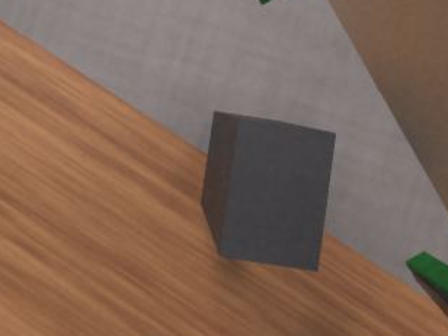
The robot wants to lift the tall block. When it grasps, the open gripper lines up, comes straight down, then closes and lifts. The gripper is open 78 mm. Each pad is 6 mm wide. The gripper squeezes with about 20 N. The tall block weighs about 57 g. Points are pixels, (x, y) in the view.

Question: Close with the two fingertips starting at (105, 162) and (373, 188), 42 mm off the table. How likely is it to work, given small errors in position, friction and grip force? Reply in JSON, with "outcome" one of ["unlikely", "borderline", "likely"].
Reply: {"outcome": "likely"}
